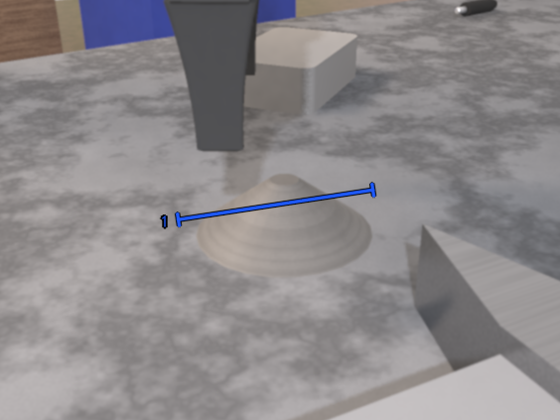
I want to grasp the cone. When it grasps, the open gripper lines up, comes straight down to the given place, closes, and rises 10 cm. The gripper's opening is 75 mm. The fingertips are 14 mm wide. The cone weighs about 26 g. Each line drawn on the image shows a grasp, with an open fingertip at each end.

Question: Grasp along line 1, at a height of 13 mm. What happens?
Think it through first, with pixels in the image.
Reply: Open fingertips: [178, 219] and [372, 189]
Way in: clear.
The fingers overlap it by 9 mm from their tips.
They meet a corner or a slope.
That's too steep for friction to hold.
Answer: It slips out of the fingers as they lift.
